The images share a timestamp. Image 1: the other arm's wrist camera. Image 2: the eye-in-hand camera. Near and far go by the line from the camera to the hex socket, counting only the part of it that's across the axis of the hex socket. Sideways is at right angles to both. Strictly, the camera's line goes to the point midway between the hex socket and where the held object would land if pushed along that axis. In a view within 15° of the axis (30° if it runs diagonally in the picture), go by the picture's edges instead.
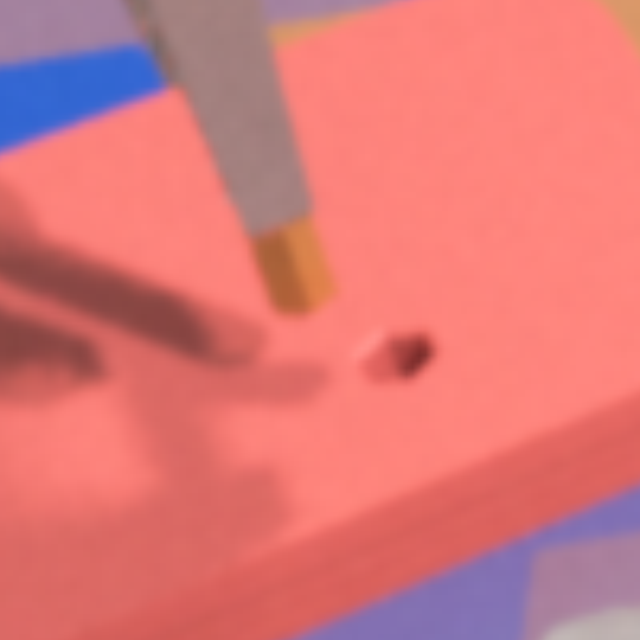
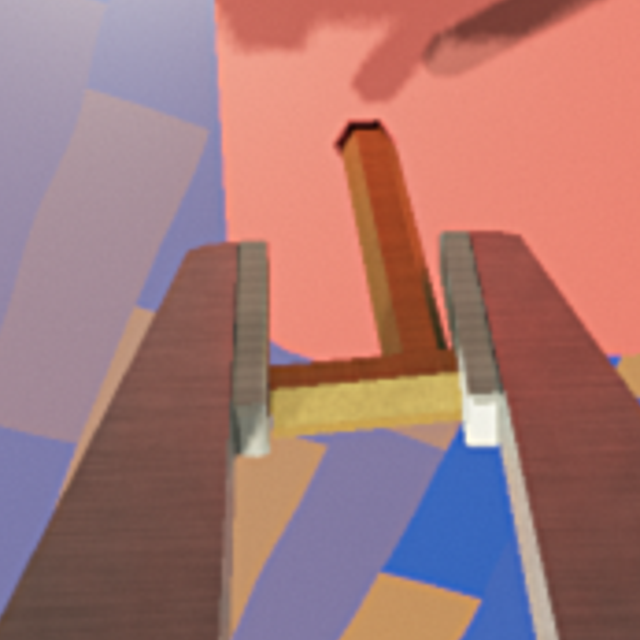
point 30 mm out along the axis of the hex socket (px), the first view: [282, 26]
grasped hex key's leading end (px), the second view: [368, 148]
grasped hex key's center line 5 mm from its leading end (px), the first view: [284, 242]
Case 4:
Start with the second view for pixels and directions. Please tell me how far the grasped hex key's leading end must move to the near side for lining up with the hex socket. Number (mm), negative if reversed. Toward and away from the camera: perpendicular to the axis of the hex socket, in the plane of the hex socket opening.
-4.6
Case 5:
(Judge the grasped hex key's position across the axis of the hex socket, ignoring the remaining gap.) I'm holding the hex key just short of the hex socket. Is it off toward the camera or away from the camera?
It's off toward the camera.
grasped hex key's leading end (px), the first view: [304, 298]
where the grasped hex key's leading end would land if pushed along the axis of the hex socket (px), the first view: [334, 381]
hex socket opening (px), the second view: [365, 144]
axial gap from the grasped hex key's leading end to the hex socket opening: 8.0 mm
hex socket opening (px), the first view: [395, 354]
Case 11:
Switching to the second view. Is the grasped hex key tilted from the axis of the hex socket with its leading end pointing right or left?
left
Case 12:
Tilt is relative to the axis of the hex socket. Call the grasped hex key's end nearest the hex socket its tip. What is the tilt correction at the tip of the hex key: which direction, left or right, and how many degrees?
Right, 4°
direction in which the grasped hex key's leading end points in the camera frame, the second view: [-0.09, -0.44, 0.89]
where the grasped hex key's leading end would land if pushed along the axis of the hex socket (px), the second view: [363, 103]
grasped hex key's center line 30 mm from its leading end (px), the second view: [420, 377]
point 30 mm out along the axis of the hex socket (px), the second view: [386, 352]
